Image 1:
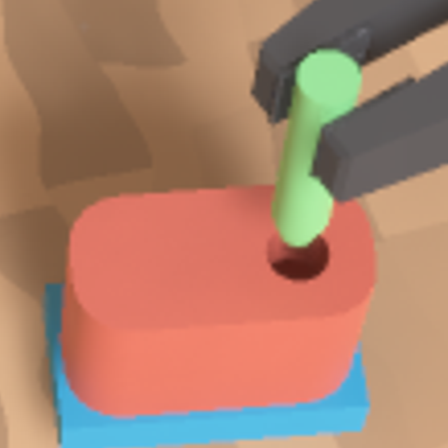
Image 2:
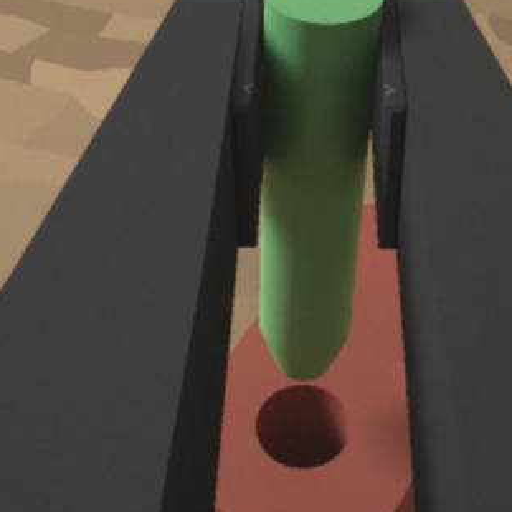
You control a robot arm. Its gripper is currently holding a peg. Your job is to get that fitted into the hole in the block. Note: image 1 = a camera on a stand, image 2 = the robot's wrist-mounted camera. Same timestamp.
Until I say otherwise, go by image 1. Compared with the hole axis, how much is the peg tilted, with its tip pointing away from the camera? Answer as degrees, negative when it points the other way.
-1.1

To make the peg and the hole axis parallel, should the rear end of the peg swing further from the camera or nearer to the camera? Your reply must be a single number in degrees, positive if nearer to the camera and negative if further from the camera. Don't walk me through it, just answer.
1.1

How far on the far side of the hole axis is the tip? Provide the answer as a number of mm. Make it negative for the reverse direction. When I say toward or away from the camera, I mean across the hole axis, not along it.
-1.3

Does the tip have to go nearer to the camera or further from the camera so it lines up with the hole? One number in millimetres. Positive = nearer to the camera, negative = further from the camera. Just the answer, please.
-1.3

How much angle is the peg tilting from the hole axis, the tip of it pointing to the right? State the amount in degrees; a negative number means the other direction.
0.6

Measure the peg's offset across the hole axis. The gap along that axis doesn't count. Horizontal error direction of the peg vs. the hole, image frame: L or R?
L
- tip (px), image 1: (296, 229)
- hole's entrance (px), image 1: (297, 252)
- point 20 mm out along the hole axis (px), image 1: (310, 199)
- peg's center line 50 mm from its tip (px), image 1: (328, 79)
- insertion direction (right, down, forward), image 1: [0.00, 0.46, 0.89]
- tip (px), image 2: (303, 357)
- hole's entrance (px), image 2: (303, 425)
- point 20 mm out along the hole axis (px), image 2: (305, 316)
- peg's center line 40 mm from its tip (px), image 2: (319, 86)
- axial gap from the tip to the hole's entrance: 10.7 mm
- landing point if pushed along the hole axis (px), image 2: (302, 412)
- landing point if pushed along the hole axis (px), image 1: (290, 257)

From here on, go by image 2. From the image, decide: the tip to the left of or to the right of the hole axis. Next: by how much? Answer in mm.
left, 0.1 mm
